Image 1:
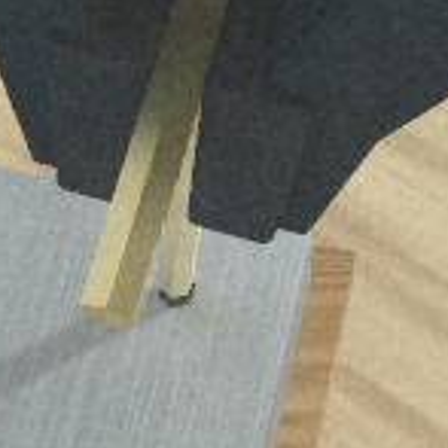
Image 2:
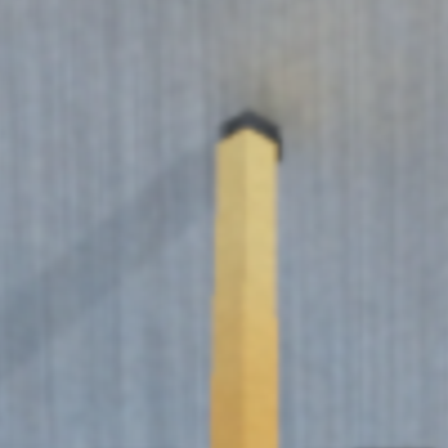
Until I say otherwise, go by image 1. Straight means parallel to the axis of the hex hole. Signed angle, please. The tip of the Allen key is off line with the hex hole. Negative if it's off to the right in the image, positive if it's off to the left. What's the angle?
5.1°
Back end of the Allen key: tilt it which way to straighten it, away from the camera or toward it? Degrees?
Away from the camera, 6.5°
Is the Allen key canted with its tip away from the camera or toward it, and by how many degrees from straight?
Tip away from the camera, 6.5°
